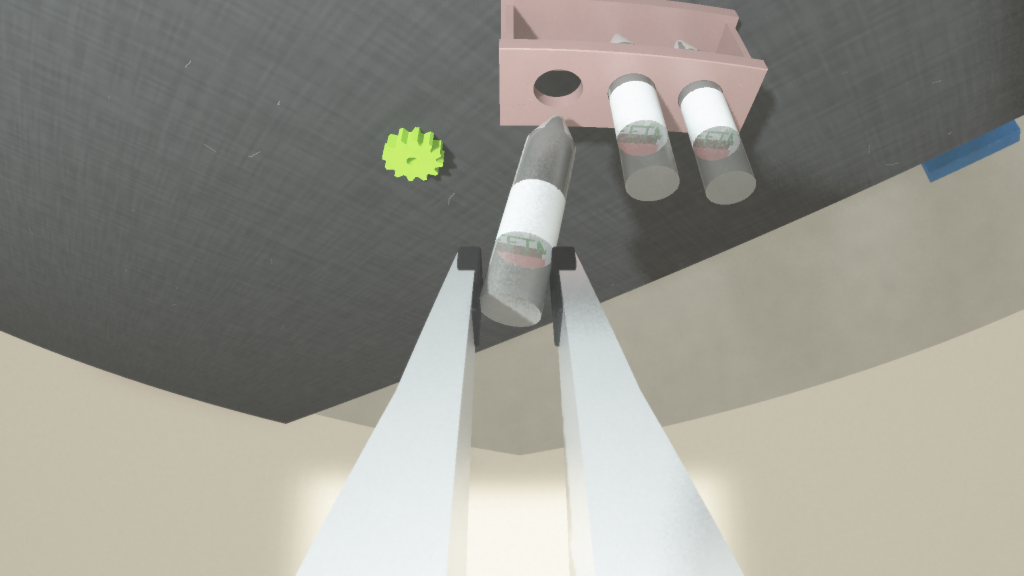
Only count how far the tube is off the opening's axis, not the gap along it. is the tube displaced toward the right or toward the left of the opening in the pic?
toward the left

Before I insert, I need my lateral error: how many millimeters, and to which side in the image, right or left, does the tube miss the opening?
1.2 mm, left

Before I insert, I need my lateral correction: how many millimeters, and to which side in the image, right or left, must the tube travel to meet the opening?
1.2 mm, right

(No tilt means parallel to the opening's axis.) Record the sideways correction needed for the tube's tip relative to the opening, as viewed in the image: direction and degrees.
Left, 12°

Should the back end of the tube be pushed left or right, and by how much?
Right, 12°

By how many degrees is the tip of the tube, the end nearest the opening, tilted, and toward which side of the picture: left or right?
12° to the right

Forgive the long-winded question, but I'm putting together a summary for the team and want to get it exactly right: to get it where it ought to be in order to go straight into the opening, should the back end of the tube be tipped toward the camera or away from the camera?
Away

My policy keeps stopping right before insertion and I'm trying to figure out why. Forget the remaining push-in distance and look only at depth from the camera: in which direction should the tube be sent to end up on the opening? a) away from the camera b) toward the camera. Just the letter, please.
b

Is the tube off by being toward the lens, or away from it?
Away from the lens, 8.1 mm.
